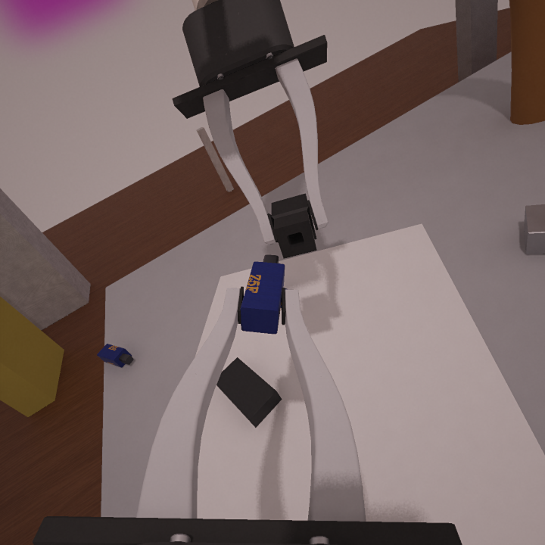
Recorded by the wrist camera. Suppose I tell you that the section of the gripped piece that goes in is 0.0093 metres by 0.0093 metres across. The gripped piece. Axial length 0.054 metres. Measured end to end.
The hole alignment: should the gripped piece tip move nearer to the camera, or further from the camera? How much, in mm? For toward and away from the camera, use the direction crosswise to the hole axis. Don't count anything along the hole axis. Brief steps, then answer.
Tip at [271, 260], hole at [295, 240]
Gap along the axis ≈ 9.9 mm
Pushed straight in, it lands at [271, 252]
Its miss has a component of 11.3 px further from the camera
Scale that way ≈ 1.34 px/mm
Offset = 11.3 / 1.34 = 8.4 mm
=> Nearer, 8.4 mm
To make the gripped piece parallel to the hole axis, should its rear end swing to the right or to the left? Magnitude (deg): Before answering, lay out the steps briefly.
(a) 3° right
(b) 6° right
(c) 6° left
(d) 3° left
Tip at [271, 260]
50 mm back along its center line: [260, 315]
If it were straight, that would be at [270, 313]
The difference has a component of 10.7 px to the left
At about 1.96 px/mm, that's 10.7 / 1.96 = 5.5 mm
Its rear end leans asin(5.5 / 50) = 6° that way, so its tip points to the right
=> b
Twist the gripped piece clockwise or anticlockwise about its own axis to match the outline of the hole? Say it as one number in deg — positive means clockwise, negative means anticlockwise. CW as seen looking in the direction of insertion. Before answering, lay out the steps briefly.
Across its tip, its midline runs from [264, 260] to [278, 261]
Matched to the hole, that would run from [264, 261] to [278, 259]
So it's rolled about 18° clockwise
=> -18
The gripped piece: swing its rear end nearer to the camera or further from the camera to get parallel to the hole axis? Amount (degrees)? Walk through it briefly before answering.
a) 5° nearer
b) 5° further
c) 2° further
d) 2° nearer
Tip at [271, 260]
50 mm back along its center line: [260, 315]
If it were straight, that would be at [270, 313]
The difference has a component of 2.0 px further from the camera
At about 1.48 px/mm, that's 2.0 / 1.48 = 1.4 mm
Its rear end leans asin(1.4 / 50) = 2° that way, so its tip points nearer to the camera
=> d
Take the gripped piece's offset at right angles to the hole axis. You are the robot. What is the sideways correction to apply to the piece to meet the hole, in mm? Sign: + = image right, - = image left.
+16.2 mm
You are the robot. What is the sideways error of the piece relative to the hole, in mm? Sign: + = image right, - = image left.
-16.2 mm
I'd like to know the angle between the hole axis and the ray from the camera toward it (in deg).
29°
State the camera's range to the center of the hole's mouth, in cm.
21.1 cm
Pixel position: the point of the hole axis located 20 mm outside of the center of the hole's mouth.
[297, 256]
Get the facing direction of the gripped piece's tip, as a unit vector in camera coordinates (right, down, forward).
[0.11, -0.59, 0.80]
